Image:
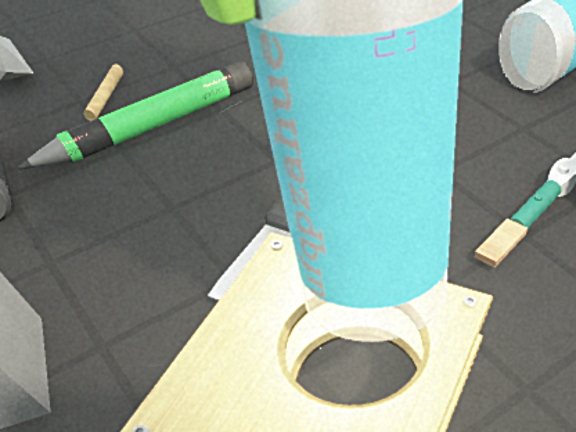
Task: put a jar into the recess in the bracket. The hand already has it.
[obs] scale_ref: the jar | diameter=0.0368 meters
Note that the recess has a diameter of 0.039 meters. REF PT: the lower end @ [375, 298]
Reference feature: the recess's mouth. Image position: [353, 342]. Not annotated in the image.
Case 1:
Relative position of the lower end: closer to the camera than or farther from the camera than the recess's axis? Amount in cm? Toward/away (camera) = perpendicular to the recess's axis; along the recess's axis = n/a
0.5 cm farther
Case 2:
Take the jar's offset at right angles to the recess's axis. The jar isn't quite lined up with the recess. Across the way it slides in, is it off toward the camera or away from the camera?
away
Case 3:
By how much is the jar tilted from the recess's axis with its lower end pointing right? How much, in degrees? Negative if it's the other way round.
+2
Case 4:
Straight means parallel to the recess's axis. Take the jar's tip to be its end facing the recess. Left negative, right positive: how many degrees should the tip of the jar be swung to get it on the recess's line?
-2°
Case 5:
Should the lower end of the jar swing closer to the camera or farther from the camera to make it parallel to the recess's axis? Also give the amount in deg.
8° farther
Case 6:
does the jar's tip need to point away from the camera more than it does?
yes
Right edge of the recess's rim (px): [423, 338]
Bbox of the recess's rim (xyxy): [284, 291, 423, 402]
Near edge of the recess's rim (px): [356, 402]
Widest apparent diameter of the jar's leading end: 124 px
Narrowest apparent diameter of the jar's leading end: 80 px
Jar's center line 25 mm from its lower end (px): [368, 210]
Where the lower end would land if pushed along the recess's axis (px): [376, 327]
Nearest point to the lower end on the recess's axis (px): [351, 314]
